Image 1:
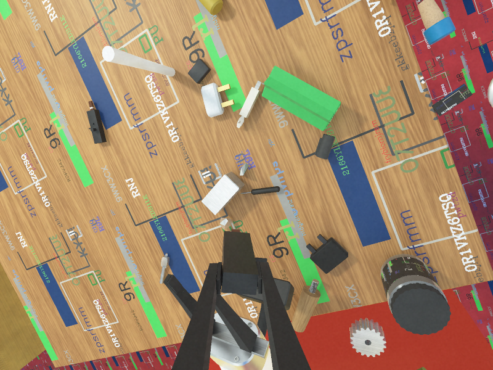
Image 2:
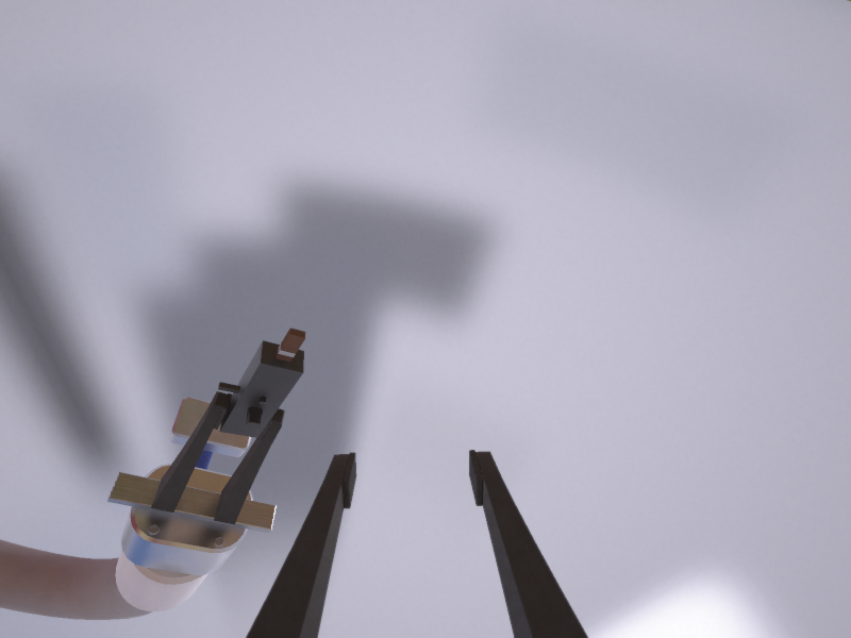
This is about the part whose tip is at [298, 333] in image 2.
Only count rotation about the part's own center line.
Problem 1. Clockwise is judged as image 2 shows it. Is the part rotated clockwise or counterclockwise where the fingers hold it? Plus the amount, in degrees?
Counterclockwise, 6.9°

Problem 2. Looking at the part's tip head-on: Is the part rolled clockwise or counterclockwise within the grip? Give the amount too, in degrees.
Counterclockwise, 6.9°
